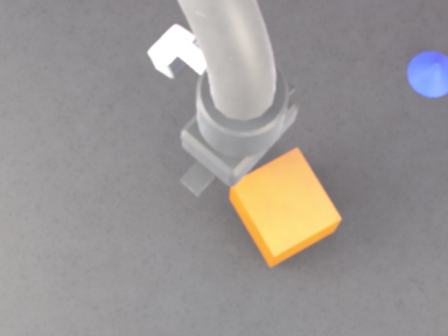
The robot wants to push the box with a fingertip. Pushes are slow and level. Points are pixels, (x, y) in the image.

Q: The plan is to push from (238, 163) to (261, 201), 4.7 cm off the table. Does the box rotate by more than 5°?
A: Yes
